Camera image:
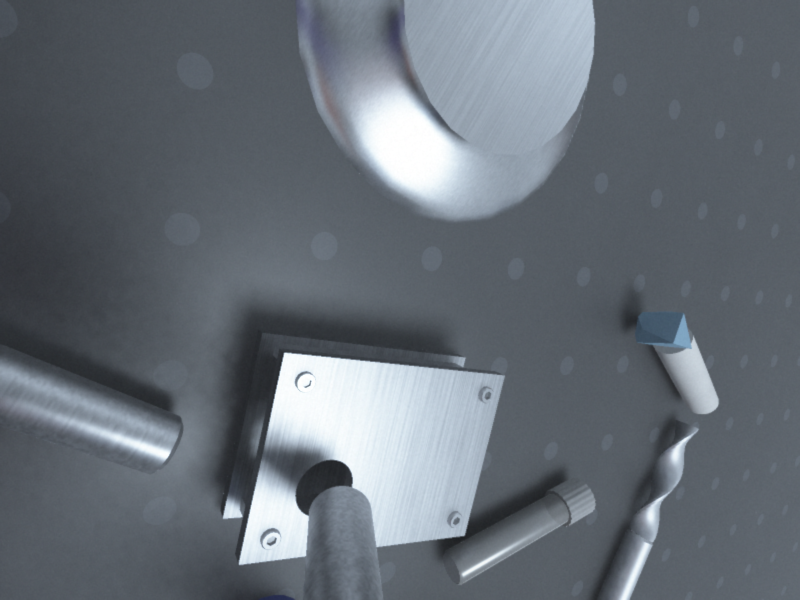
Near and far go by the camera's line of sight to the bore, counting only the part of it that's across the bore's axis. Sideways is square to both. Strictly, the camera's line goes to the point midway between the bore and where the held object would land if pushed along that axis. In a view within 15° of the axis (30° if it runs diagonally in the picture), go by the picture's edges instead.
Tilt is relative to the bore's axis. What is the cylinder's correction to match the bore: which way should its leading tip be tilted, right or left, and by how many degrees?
Left, 19 degrees
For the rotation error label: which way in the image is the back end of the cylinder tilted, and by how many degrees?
Left, 19°
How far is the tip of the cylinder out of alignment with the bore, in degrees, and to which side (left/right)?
19 degrees, right
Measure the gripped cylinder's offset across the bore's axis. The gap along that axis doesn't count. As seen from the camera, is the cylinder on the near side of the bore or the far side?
near
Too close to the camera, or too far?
Too close.
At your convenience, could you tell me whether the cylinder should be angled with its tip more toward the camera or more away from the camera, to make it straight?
Toward
